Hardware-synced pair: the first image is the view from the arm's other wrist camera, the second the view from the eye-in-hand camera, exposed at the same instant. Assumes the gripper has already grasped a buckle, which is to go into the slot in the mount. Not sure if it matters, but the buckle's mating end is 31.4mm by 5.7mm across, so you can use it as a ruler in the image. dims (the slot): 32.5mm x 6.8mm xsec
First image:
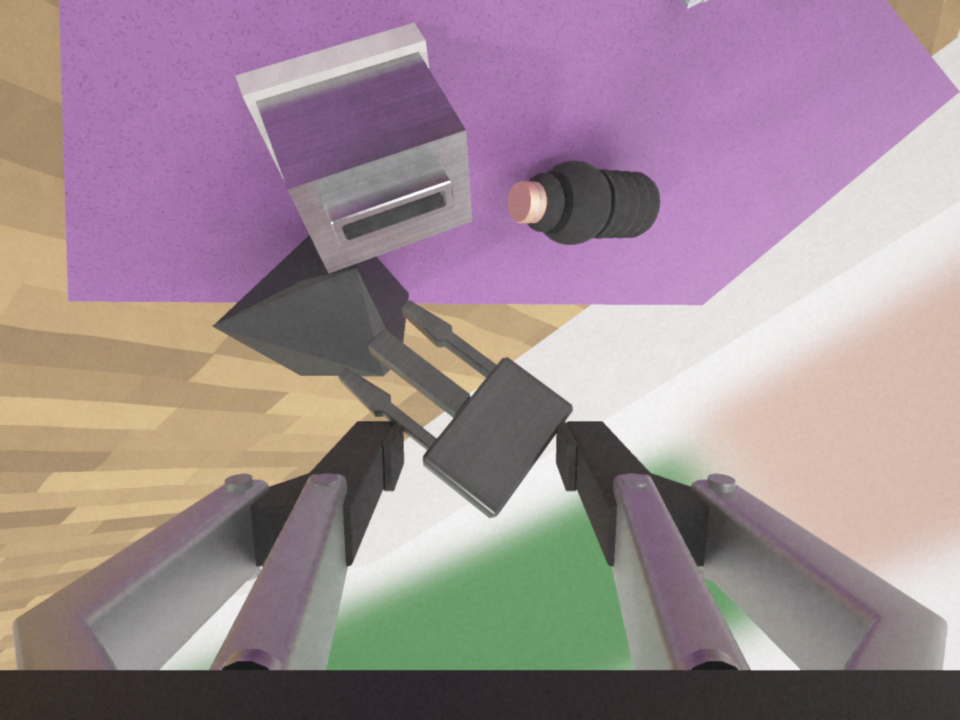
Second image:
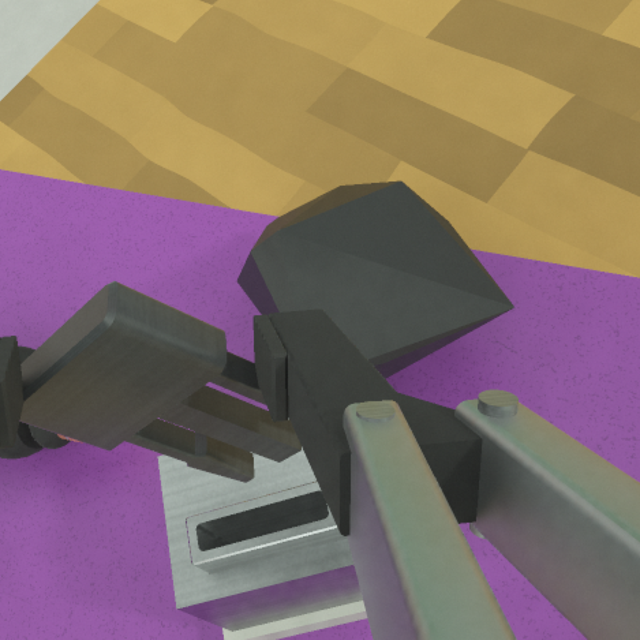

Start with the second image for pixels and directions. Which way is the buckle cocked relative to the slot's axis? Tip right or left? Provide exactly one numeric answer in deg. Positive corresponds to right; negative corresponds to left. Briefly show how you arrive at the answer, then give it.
Tip at (291, 443)
50 mm back along its center line: (65, 355)
If it were straight, that would be at (191, 331)
The difference has a component of 150.3 px left
At about 5.97 px/mm, that's 150.3 / 5.97 = 25.2 mm
Its back end leans asin(25.2 / 50) = 30° that way, so its tip points right
Final answer: +30
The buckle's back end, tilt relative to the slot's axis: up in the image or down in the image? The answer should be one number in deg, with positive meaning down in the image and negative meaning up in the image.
-4
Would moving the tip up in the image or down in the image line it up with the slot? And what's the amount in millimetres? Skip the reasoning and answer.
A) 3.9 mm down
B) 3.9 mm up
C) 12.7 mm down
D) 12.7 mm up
A
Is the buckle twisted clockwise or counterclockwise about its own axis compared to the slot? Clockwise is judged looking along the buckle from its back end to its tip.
clockwise
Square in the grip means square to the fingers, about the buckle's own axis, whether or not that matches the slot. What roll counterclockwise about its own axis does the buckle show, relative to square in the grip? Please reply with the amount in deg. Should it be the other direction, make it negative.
-10
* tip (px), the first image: (375, 340)
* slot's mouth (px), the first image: (395, 215)
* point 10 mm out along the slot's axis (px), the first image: (407, 239)
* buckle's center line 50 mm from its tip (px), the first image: (527, 456)
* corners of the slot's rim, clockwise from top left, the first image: (340, 226), (445, 189), (447, 205), (346, 241)
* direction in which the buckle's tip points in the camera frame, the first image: [-0.79, -0.59, 0.14]
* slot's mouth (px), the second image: (260, 521)
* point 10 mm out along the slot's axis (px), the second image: (246, 510)
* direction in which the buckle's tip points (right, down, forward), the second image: [0.79, 0.37, 0.49]
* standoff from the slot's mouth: 37.1 mm
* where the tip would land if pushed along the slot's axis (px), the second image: (337, 496)
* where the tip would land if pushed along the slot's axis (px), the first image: (335, 239)
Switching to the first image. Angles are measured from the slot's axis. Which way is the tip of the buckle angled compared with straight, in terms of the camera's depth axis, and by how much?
Toward the camera, 12°
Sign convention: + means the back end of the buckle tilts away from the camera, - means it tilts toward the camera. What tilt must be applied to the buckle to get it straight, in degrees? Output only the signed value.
-12
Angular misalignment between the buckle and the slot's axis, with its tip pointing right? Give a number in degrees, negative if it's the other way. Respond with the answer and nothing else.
-28
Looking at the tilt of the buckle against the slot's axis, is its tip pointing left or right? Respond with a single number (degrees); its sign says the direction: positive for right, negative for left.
-28
